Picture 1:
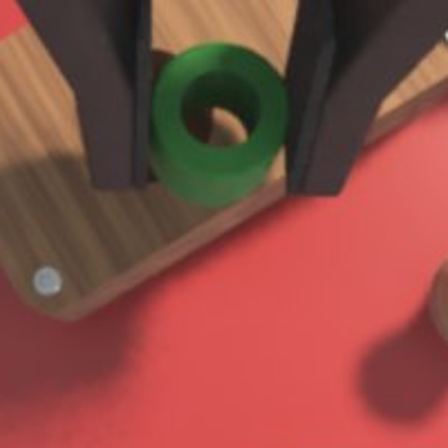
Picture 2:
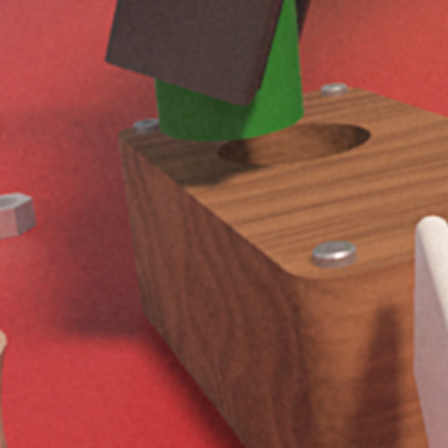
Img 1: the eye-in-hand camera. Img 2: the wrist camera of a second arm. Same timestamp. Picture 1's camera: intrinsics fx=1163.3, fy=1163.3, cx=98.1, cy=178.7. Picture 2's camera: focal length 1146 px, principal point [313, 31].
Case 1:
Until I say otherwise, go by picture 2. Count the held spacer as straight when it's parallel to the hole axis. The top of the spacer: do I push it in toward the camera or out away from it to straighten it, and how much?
Out away from the camera, 3.4 degrees

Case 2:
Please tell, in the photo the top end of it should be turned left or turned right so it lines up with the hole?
left

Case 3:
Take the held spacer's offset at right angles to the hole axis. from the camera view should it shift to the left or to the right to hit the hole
to the right

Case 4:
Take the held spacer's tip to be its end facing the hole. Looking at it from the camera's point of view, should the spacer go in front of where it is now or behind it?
behind

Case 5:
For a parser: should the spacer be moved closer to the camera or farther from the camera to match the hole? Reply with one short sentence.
It should be moved farther from the camera.
